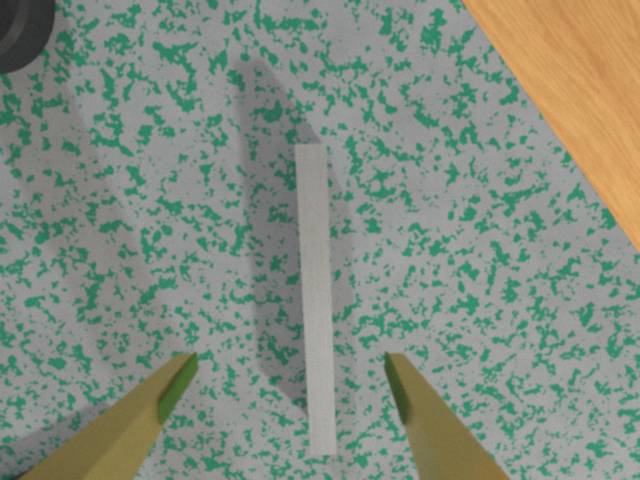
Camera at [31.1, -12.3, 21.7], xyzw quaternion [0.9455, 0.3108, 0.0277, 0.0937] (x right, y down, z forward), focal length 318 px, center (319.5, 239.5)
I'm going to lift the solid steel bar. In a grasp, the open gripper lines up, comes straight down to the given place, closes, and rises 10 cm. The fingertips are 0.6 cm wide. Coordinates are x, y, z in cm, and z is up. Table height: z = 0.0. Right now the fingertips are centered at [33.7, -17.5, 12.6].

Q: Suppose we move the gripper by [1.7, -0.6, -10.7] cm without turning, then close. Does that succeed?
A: Yes
